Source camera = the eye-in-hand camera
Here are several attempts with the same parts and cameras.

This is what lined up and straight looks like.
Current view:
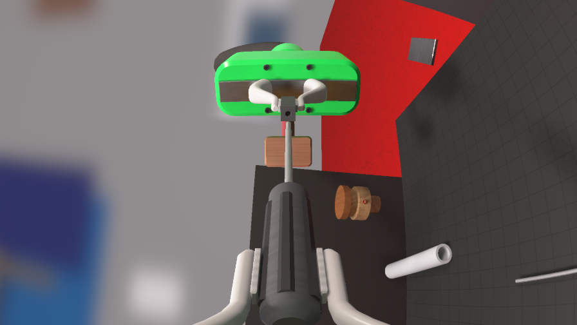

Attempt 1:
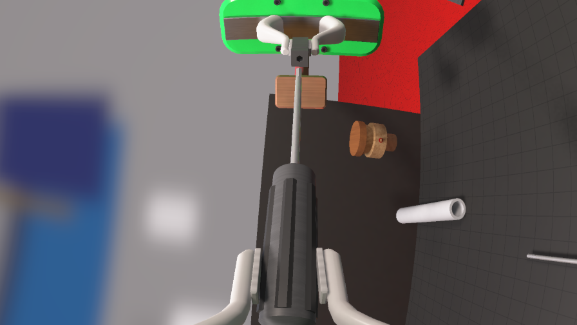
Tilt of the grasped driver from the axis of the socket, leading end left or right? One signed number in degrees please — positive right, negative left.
0
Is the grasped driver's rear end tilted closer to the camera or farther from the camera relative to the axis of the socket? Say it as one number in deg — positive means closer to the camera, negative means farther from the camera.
-3
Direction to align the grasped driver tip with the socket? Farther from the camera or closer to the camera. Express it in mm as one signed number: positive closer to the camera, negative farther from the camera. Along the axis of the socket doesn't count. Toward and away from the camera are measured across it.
2.4
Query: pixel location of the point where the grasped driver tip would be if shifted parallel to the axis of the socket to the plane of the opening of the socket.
[299, 62]

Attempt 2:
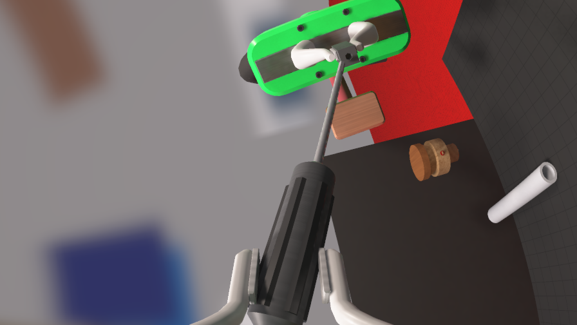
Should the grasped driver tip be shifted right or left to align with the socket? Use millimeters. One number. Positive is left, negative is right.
-3.9
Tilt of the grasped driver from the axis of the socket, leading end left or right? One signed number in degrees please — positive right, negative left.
15
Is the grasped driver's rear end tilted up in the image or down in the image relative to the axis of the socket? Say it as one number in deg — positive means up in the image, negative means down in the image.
-21
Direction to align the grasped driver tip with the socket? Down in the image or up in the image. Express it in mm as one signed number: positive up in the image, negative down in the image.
3.3
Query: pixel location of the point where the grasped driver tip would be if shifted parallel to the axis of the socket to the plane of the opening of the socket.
[341, 62]

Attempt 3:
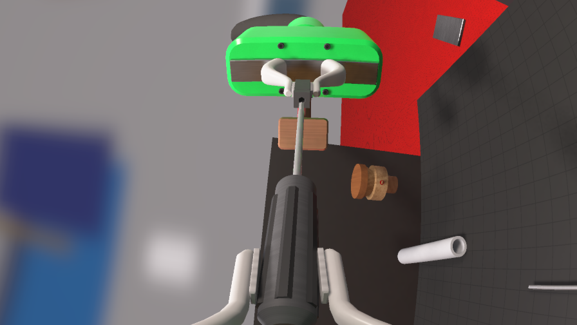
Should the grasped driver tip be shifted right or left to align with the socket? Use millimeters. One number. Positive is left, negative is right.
0.1
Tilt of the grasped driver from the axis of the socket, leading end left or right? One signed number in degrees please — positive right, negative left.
0
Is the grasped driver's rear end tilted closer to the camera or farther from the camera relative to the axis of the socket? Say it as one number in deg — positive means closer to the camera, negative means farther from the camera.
0
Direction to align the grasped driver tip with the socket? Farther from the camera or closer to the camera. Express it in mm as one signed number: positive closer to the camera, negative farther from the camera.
0.0
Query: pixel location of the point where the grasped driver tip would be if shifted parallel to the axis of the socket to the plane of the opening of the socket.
[301, 100]

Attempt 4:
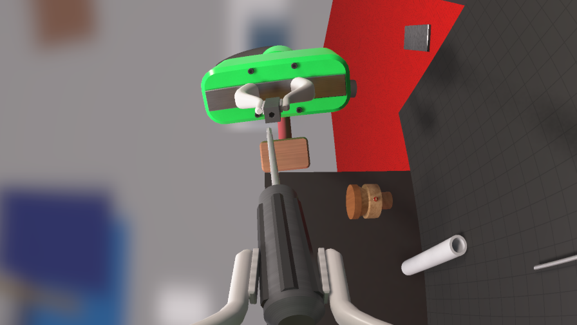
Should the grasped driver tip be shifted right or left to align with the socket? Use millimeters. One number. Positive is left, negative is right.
-0.4
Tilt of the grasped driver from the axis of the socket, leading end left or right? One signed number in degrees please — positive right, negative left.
-6
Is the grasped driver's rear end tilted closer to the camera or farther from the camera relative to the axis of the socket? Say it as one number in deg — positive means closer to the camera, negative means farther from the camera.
2
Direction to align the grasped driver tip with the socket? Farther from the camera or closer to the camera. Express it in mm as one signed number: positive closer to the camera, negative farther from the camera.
5.2
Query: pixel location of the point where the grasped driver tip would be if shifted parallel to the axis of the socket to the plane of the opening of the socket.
[270, 122]
